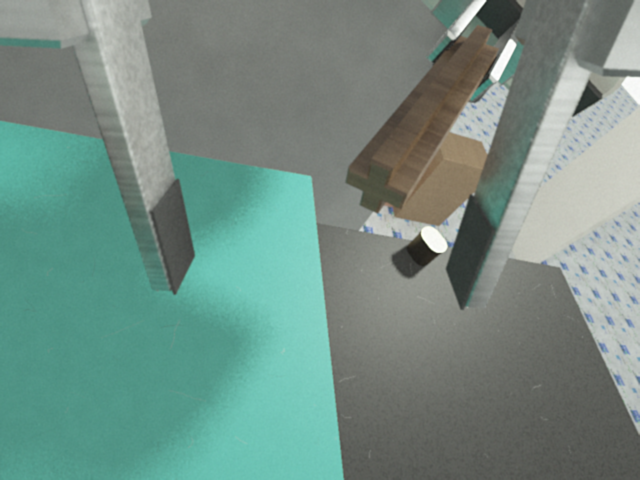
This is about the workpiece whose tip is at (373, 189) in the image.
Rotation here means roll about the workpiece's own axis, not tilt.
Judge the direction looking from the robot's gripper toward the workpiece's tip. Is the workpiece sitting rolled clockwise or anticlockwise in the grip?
clockwise
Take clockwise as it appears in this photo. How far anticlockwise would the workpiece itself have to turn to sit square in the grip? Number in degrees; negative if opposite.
-24.9
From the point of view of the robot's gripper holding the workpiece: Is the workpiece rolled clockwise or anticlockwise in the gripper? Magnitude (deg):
clockwise, 24.9 deg
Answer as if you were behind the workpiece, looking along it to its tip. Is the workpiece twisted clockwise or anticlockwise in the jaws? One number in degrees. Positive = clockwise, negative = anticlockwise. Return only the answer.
24.9
